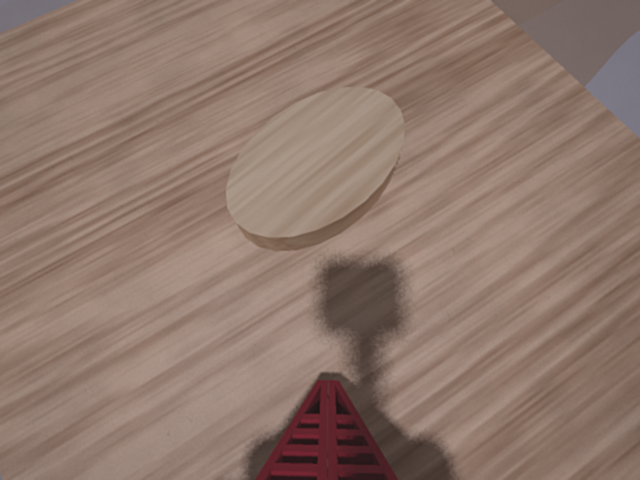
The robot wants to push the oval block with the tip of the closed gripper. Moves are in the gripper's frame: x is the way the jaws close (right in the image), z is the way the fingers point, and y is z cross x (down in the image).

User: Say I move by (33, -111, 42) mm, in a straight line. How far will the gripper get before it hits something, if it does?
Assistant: All the way

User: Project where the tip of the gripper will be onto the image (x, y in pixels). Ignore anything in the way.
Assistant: (402, 127)

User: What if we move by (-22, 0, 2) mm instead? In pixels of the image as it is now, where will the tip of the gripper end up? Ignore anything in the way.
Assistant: (274, 393)

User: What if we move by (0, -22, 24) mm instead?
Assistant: (328, 321)

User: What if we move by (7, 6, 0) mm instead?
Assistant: (343, 410)
